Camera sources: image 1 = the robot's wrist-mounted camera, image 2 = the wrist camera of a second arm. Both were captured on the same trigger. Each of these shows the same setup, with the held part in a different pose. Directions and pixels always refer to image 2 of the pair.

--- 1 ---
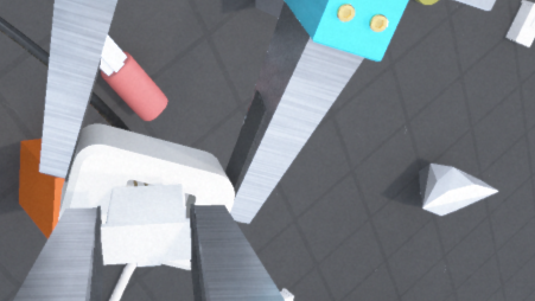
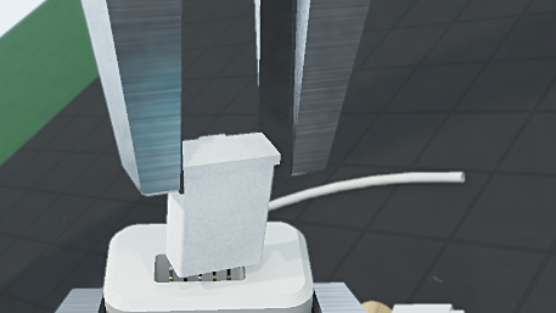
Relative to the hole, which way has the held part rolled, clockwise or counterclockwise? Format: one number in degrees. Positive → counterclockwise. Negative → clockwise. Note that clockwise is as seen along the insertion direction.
+20
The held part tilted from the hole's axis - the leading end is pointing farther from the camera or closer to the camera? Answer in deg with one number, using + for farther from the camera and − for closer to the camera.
-3
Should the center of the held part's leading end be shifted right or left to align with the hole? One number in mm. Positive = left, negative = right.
+3
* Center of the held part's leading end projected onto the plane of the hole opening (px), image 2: (214, 269)
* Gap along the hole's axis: 3 mm

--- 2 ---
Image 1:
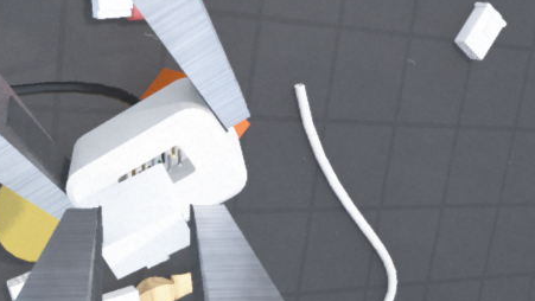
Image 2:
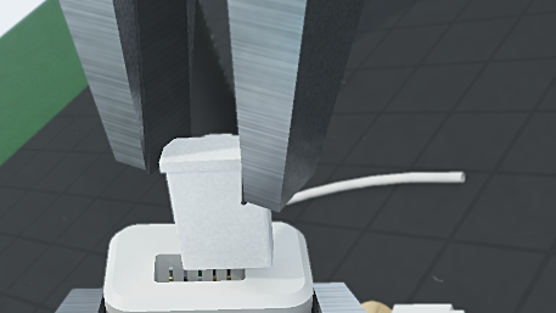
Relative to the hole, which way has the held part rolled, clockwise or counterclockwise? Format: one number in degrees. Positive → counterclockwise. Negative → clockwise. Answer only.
-7
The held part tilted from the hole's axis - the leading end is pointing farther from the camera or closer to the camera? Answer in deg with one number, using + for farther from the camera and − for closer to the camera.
-3
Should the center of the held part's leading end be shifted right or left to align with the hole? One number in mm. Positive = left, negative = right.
+6
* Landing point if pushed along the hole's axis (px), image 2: (229, 266)
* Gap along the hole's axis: 3 mm

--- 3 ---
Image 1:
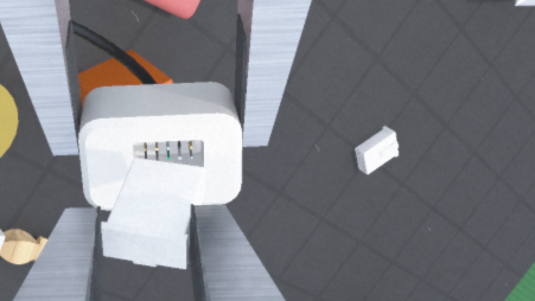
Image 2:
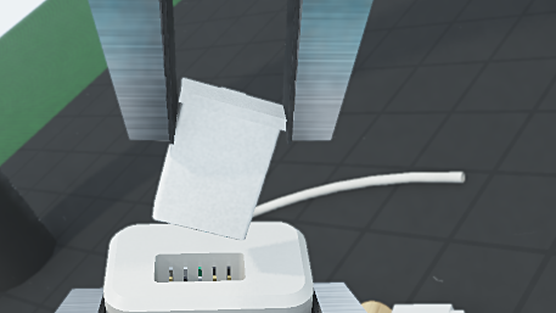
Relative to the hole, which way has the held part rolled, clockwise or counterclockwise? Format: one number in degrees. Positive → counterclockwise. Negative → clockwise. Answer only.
-2
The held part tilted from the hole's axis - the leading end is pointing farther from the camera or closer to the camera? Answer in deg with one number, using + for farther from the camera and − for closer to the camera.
-12
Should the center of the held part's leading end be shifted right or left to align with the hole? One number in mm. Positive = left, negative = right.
0
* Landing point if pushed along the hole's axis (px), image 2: (200, 272)
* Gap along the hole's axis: 13 mm

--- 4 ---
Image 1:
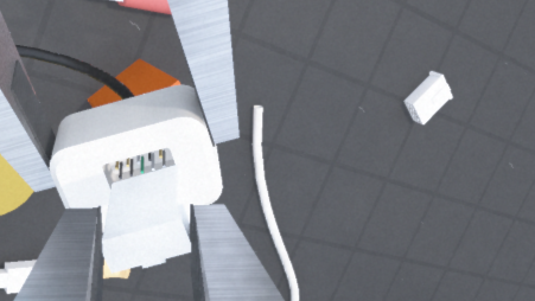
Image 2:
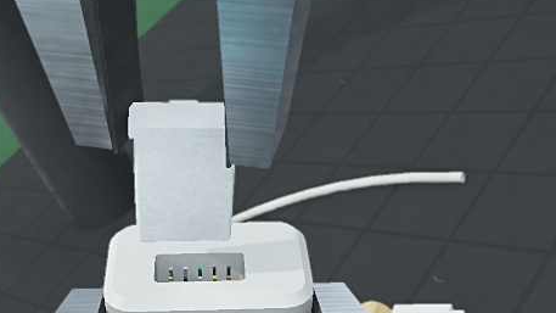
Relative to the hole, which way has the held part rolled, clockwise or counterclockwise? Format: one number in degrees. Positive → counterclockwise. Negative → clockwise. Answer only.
+3
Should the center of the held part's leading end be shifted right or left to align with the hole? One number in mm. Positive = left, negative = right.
-3
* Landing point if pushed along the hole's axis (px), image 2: (185, 267)
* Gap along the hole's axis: 10 mm

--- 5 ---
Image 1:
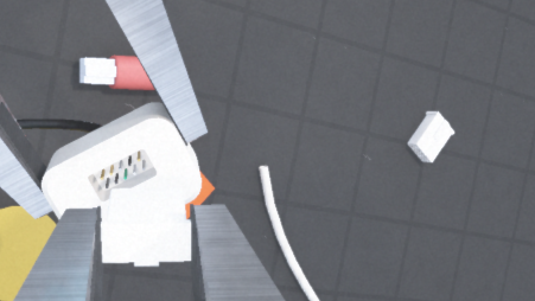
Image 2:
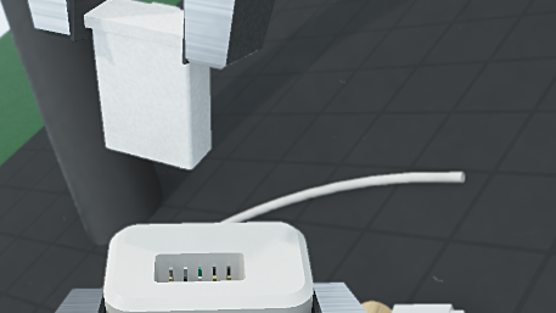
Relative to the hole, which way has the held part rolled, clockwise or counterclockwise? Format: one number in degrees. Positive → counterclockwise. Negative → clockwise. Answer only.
-27
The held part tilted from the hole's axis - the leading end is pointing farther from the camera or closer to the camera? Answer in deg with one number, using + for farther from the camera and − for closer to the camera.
0
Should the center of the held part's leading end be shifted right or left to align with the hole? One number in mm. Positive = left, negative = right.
-7
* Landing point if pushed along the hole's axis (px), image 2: (166, 261)
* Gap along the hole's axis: 27 mm

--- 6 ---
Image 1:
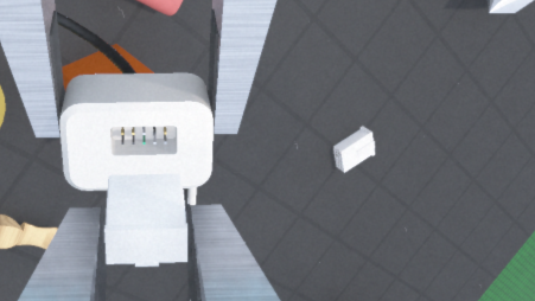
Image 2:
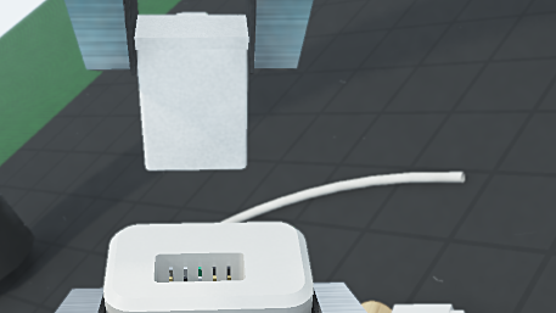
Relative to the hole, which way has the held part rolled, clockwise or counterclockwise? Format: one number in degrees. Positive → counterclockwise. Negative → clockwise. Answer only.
0
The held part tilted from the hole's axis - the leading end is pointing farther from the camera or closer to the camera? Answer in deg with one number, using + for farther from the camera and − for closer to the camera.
0
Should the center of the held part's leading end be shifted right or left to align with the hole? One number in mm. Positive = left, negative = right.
0
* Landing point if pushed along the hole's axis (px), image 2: (199, 267)
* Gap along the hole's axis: 26 mm
